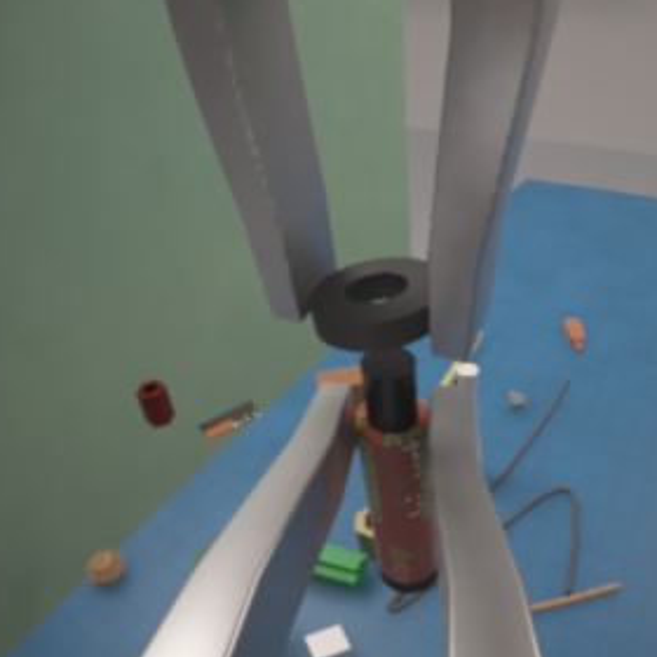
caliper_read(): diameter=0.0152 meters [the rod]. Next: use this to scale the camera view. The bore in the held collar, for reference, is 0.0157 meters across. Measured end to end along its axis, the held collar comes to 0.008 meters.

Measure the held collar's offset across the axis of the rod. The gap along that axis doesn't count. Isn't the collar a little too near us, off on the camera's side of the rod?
Yes
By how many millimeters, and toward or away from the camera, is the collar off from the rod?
2 mm toward the camera.
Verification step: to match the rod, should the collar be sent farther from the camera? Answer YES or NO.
YES
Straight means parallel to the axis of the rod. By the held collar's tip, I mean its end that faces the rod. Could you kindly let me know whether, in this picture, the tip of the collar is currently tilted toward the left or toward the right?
The tip is tilted toward the right.
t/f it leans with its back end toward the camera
false
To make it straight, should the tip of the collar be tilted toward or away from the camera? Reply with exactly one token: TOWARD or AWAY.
AWAY
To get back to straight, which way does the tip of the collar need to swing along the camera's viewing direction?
Away from the camera
